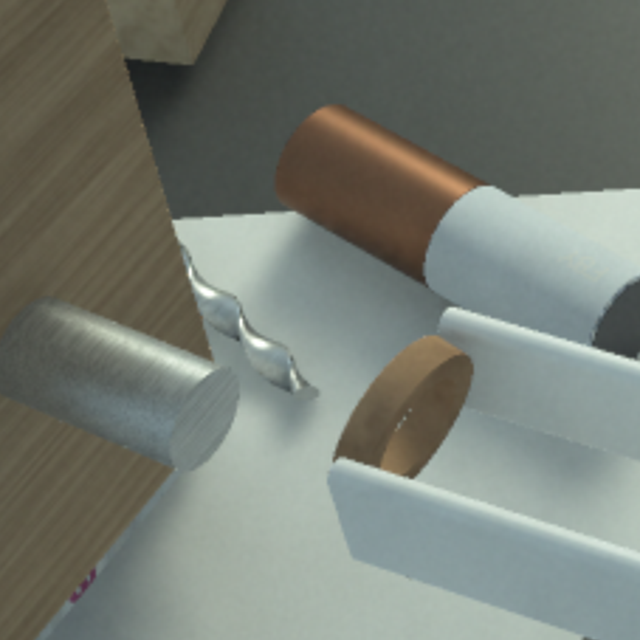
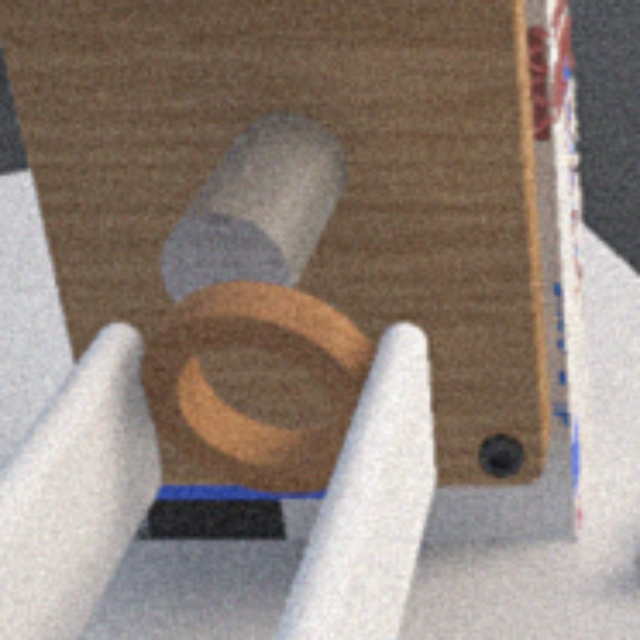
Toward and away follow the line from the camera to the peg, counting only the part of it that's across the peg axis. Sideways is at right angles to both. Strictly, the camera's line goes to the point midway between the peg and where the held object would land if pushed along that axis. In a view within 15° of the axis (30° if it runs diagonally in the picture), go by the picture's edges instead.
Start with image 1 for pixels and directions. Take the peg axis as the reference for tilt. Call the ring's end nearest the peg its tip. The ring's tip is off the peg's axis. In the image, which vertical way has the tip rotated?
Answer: Up

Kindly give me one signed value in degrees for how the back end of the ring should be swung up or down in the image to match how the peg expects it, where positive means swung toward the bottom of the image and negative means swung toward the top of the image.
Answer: -10.1°

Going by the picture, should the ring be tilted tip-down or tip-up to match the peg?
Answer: tip-down

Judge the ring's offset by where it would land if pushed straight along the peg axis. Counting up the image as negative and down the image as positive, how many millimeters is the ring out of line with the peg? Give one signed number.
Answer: -9 mm

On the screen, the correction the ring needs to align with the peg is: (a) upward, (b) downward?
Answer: (b) downward

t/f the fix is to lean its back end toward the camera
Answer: true

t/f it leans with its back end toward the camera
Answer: false

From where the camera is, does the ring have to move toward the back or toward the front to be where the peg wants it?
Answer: front

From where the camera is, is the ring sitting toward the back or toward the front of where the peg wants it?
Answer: back
